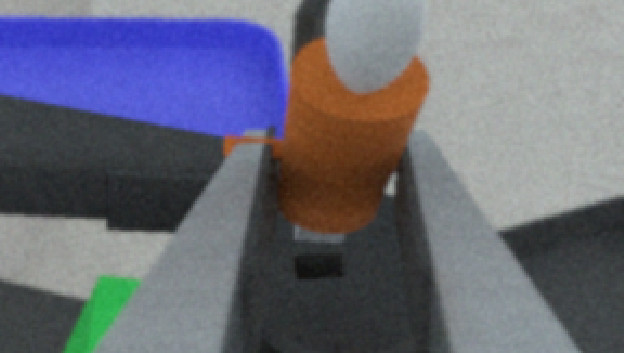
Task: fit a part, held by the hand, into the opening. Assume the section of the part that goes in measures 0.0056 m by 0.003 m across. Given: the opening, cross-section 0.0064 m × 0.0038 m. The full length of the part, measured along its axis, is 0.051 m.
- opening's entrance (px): (319, 265)
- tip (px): (319, 230)
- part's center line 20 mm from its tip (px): (340, 150)
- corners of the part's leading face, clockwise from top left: (295, 218), (342, 221), (342, 243), (295, 240)
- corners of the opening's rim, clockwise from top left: (294, 253), (343, 251), (345, 276), (295, 279)
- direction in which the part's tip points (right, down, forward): [-0.13, 0.45, 0.88]
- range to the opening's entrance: 14.4 cm
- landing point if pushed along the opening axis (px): (320, 279)
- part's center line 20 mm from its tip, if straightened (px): (317, 126)
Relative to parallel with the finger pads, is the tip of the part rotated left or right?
left
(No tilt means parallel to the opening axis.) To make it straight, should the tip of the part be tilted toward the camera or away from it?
The tip should be tilted 8° toward the camera.
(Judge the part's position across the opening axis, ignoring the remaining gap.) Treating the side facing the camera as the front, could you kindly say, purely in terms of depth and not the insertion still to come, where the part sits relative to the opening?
In front of it
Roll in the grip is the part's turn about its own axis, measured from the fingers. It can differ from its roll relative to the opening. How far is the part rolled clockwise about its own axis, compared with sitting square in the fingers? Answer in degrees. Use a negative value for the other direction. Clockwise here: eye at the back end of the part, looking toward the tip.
1
